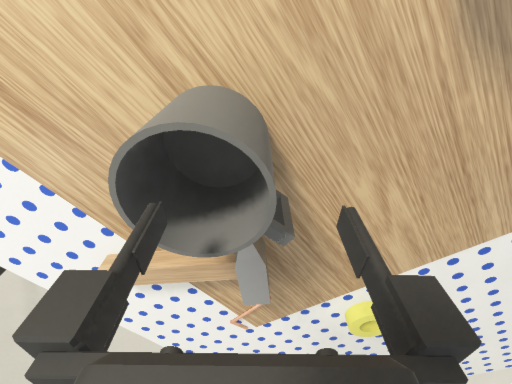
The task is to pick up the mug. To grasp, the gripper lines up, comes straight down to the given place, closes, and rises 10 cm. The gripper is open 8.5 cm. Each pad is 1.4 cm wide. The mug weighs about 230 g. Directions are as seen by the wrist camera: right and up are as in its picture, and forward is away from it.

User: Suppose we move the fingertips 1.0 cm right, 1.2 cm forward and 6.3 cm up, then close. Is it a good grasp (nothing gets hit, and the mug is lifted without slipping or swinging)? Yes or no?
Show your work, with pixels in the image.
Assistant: Open fingertips: (193, 94) and (350, 98)
Their height above the table: 4.7 cm
Way in: a finger hits the mug at (176, 128).
Answer: No
